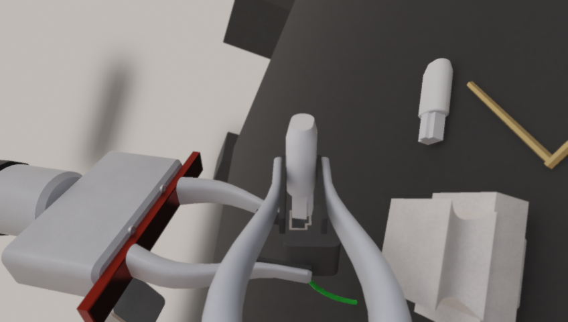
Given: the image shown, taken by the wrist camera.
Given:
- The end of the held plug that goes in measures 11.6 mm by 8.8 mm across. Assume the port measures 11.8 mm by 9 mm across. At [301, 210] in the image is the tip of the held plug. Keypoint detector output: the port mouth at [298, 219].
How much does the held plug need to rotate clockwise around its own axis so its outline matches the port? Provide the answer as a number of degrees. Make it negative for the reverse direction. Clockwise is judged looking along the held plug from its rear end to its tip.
-9
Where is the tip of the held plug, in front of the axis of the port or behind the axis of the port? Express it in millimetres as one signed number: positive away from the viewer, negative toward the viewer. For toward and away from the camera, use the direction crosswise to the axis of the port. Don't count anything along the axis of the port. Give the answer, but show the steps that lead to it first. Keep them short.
Tip at [301, 210], port at [298, 219]
Gap along the axis ≈ 15.9 mm
Pushed straight in, it lands at [300, 233]
Its miss has a component of 13.7 px toward the viewer
Scale that way ≈ 1.46 px/mm
Offset = 13.7 / 1.46 = 9.4 mm
=> -9.4
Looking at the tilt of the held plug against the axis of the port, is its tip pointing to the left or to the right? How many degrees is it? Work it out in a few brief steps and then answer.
Tip at [301, 210]
30 mm back along its center line: [301, 158]
If it were straight, that would be at [301, 158]
The difference has a component of 0.0 px to the right
At about 2.39 px/mm, that's 0.0 / 2.39 = 0.0 mm
Its rear end leans asin(0.0 / 30) = 0° that way
=> 0°
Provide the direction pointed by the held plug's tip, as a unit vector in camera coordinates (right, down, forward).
[0.02, 0.81, 0.59]
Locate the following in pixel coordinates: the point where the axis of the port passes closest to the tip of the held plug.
[298, 196]
